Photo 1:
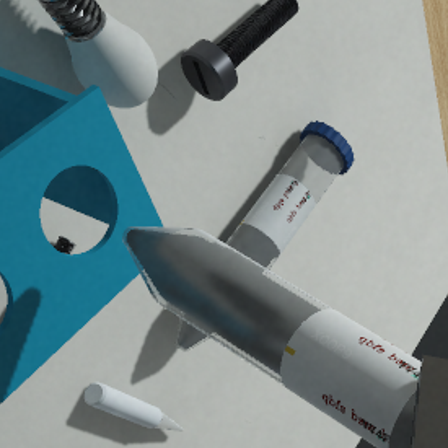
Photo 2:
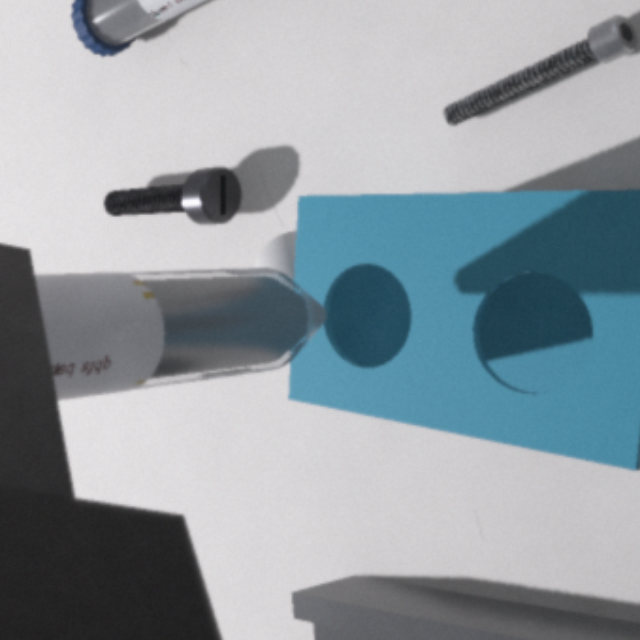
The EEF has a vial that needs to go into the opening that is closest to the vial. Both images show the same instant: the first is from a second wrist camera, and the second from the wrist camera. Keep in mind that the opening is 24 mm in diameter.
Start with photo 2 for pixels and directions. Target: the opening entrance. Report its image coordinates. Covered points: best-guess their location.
[365, 316]
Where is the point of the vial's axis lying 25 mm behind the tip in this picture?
[246, 321]
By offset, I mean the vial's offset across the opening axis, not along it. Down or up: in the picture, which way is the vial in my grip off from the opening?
up
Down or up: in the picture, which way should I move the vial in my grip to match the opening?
down
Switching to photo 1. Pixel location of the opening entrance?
[81, 212]
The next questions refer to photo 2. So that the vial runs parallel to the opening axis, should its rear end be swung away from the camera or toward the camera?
Away
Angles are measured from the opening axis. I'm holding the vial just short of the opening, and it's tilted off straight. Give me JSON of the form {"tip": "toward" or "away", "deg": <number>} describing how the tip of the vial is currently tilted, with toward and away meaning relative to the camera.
{"tip": "away", "deg": 8}
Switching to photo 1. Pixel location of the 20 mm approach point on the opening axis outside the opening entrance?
[140, 237]
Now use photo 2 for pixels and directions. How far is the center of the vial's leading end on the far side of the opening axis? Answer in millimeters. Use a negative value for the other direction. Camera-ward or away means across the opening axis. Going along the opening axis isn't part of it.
-0.1
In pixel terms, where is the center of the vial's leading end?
[315, 315]
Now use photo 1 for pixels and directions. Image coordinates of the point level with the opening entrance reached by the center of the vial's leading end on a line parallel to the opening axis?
[83, 215]
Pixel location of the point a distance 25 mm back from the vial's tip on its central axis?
[199, 278]
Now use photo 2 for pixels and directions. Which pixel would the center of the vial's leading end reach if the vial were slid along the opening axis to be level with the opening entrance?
[365, 311]
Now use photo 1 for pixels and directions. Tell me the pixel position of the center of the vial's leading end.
[131, 236]
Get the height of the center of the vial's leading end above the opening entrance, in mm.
16.5 mm
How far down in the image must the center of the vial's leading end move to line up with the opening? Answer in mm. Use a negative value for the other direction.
-0.6
